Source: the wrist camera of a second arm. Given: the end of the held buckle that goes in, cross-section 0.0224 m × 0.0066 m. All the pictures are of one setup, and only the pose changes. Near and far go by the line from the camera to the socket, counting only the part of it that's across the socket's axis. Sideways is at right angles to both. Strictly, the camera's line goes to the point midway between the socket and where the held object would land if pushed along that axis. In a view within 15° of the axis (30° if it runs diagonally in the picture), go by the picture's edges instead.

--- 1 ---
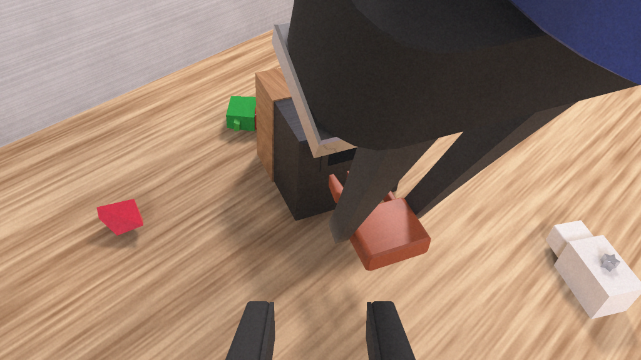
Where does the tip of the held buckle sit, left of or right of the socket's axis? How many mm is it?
left, 5 mm
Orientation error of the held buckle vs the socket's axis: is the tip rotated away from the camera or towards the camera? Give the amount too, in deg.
away, 1 degree
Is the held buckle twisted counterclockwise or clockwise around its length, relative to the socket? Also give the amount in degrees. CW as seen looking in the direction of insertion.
counterclockwise, 3 degrees
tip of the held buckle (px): (351, 174)
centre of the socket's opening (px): (351, 154)
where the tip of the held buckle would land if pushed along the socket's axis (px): (338, 156)
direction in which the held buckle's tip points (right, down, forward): [-0.36, -0.68, 0.64]

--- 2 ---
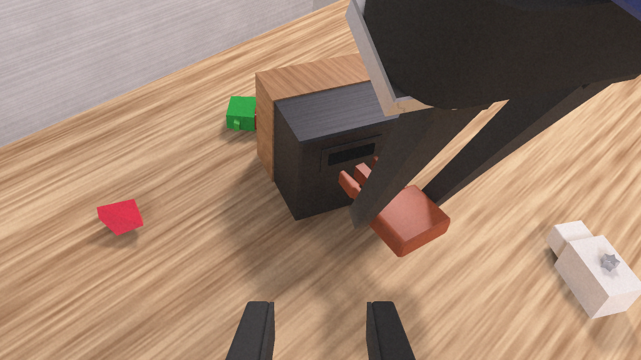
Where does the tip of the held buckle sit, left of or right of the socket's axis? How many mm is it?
left, 2 mm
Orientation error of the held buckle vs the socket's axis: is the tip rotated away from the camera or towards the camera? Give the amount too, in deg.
towards, 6 degrees
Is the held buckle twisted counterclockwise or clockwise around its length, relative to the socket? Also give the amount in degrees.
0 degrees
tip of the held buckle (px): (357, 168)
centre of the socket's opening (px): (351, 154)
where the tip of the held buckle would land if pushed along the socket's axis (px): (350, 159)
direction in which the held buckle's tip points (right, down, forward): [-0.56, -0.63, 0.54]

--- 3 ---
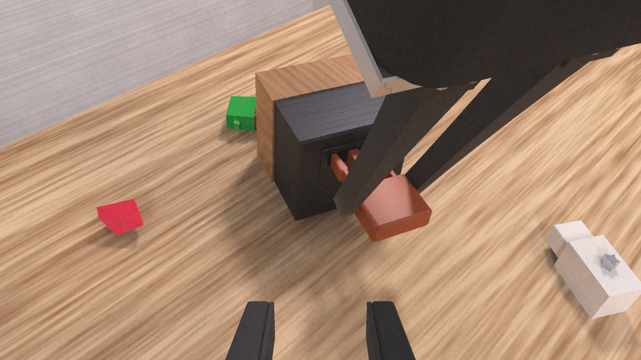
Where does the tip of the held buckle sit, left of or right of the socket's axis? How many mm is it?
0 mm
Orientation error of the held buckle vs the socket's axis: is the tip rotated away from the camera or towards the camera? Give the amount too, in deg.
0 degrees
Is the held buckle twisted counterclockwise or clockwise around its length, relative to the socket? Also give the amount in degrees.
0 degrees
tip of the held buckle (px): (351, 154)
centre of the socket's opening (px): (351, 154)
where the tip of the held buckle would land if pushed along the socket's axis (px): (351, 154)
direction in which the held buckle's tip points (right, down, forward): [-0.41, -0.66, 0.62]

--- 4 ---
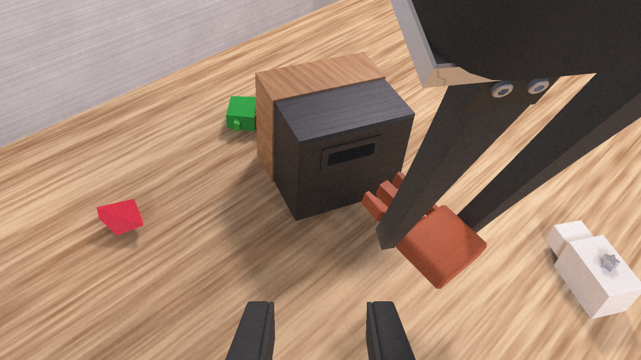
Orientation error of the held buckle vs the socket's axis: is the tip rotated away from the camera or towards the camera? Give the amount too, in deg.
towards, 17 degrees
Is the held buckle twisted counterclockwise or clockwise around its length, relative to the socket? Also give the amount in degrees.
clockwise, 2 degrees
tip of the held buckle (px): (380, 186)
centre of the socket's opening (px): (351, 154)
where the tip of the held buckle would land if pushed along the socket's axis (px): (350, 144)
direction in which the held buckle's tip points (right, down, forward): [-0.64, -0.66, 0.38]

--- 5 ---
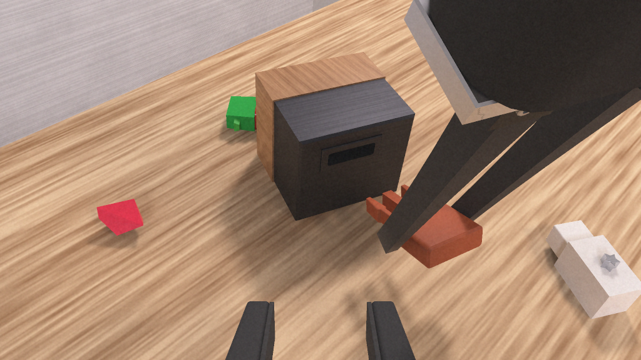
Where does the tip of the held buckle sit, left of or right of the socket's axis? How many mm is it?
right, 1 mm
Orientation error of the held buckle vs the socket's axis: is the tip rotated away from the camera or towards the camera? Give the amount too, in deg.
away, 14 degrees
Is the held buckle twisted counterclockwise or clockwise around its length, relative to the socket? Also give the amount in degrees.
0 degrees
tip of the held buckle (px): (386, 197)
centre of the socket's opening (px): (351, 154)
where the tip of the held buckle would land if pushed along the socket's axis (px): (362, 164)
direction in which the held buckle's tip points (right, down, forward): [-0.48, -0.39, 0.79]

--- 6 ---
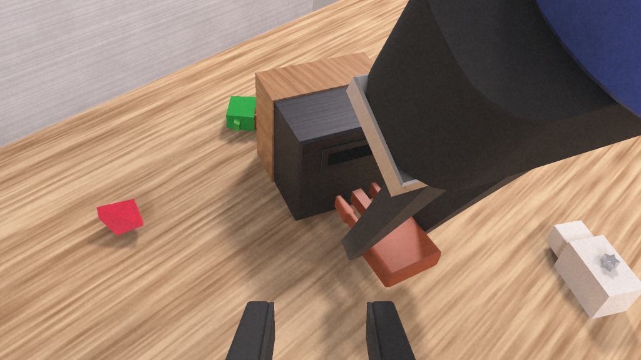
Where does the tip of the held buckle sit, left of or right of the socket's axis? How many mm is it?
left, 9 mm
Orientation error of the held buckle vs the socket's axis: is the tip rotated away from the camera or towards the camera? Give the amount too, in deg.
towards, 4 degrees
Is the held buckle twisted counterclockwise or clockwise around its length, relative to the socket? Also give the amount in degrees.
0 degrees
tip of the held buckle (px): (354, 194)
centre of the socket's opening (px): (351, 154)
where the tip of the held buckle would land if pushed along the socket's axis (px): (342, 175)
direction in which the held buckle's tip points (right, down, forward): [-0.49, -0.66, 0.56]

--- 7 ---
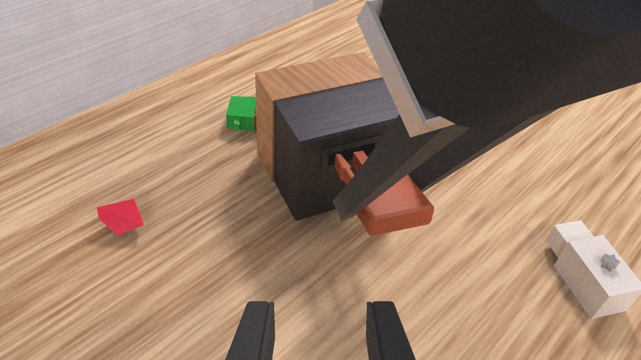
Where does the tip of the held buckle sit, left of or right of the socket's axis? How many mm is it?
right, 1 mm
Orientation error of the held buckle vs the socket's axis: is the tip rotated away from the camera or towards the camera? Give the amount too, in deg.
away, 10 degrees
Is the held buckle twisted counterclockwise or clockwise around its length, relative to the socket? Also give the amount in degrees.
clockwise, 2 degrees
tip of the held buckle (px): (357, 157)
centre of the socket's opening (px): (351, 154)
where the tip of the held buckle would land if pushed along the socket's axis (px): (352, 150)
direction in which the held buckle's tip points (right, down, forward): [-0.33, -0.57, 0.75]

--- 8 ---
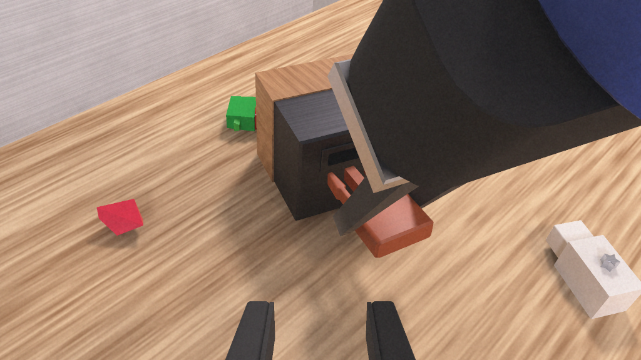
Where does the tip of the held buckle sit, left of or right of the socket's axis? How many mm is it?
left, 6 mm
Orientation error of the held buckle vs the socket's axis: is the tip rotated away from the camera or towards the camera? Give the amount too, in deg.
away, 2 degrees
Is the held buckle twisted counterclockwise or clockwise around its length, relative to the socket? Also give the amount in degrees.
counterclockwise, 2 degrees
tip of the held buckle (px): (348, 172)
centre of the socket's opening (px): (351, 154)
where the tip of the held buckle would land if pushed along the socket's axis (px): (342, 163)
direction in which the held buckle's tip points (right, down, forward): [-0.46, -0.60, 0.66]
